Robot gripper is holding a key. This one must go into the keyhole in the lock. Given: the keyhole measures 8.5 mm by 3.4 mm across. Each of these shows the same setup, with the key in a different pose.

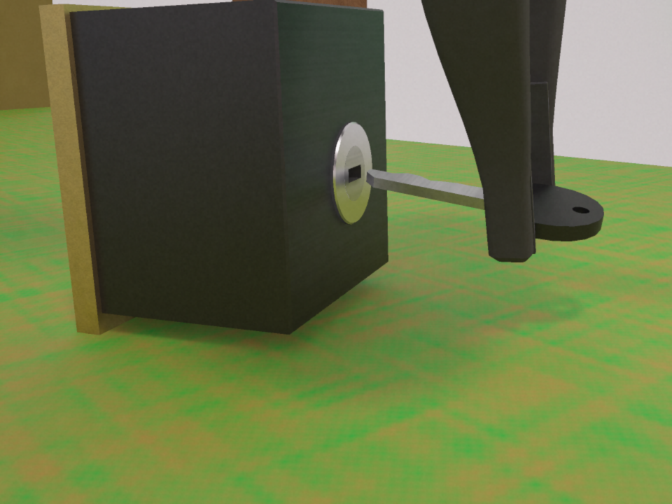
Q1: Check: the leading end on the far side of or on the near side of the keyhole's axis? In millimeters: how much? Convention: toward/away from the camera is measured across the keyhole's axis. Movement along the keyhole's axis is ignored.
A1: 5 mm to the far side
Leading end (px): [368, 175]
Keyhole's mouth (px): [354, 173]

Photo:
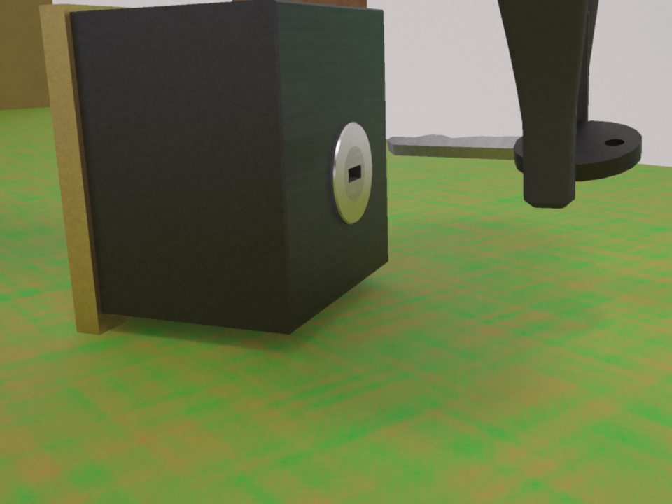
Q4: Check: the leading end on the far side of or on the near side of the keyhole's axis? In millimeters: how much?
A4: 1 mm to the near side
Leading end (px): [389, 143]
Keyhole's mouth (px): [354, 173]

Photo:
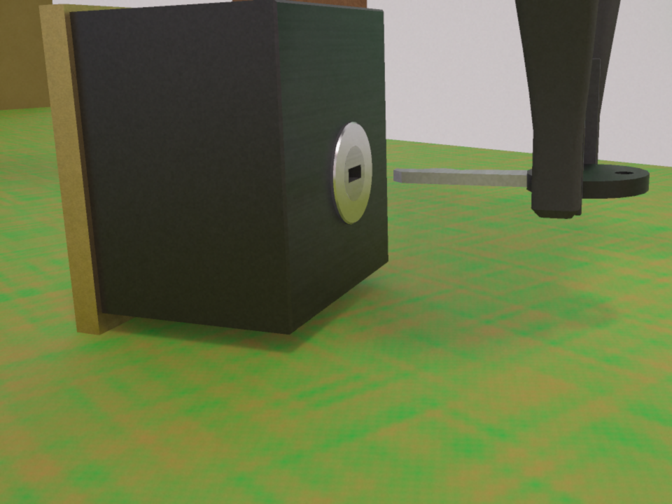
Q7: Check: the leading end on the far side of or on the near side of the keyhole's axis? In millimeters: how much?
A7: 0 mm
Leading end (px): [395, 174]
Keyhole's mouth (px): [354, 173]

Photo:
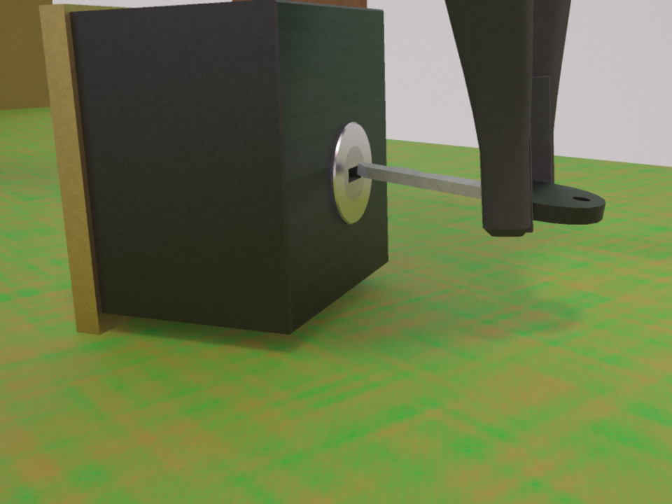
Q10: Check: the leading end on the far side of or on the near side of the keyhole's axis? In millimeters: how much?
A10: 3 mm to the near side
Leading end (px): [359, 168]
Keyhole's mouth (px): [354, 173]

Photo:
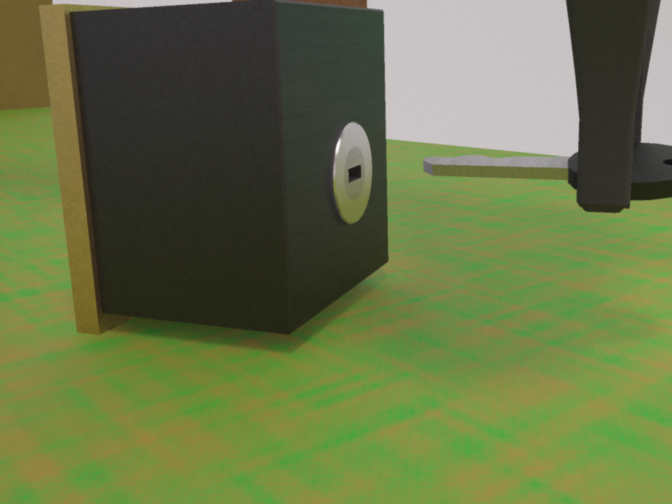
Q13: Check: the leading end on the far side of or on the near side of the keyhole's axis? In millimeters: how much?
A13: 8 mm to the near side
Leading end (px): [424, 164]
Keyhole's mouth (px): [354, 173]

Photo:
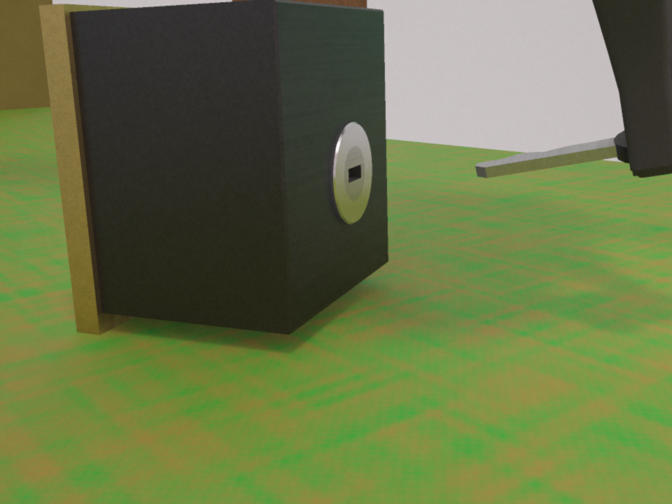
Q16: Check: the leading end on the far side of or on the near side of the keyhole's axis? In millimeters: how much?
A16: 6 mm to the far side
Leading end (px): [477, 169]
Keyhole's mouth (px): [354, 173]

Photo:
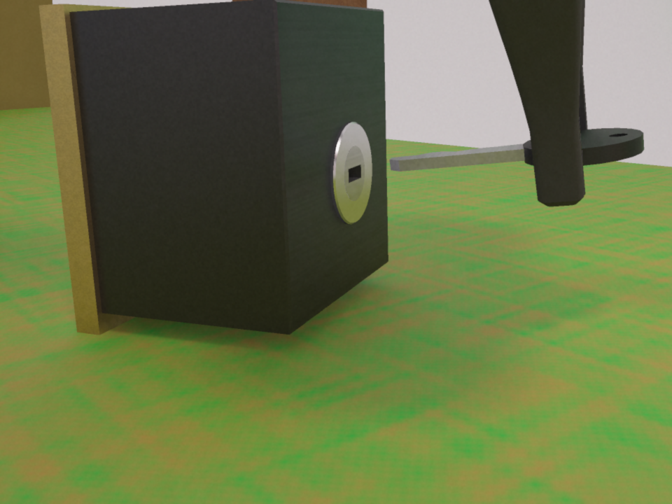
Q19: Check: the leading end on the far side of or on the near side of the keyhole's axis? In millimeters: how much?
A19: 1 mm to the far side
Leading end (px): [391, 163]
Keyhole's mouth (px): [354, 173]
